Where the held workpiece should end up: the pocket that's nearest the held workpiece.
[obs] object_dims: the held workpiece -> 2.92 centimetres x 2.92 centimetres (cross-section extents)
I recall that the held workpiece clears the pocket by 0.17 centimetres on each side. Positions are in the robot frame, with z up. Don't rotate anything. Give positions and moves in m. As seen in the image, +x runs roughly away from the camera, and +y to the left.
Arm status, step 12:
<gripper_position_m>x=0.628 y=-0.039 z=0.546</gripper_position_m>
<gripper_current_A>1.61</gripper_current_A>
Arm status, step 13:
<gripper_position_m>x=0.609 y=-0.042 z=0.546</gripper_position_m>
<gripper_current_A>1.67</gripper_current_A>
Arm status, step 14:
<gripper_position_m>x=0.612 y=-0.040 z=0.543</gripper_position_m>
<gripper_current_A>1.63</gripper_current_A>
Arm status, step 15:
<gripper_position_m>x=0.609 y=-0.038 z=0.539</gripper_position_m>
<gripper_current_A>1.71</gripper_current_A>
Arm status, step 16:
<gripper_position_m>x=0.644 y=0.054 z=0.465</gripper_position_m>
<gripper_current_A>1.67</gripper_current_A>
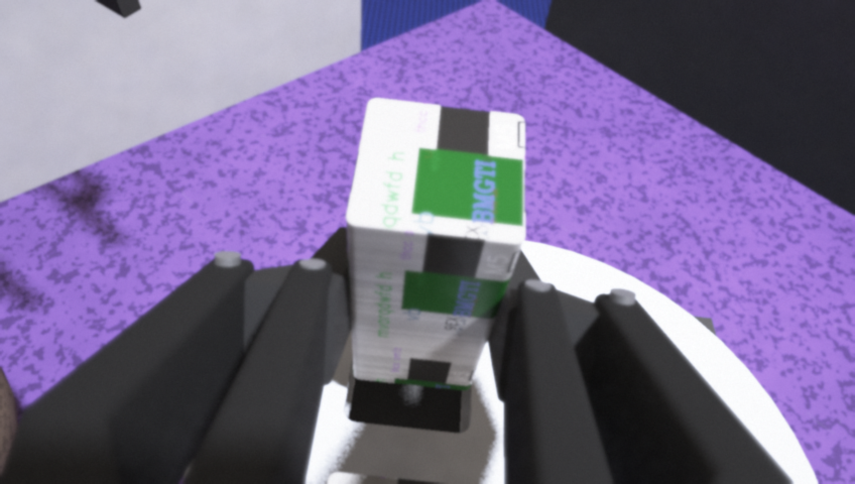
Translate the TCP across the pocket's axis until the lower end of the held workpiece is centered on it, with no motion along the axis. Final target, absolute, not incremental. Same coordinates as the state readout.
x=0.640 y=0.054 z=0.465
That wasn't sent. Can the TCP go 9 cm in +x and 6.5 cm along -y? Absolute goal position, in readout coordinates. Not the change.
x=0.734 y=-0.011 z=0.465
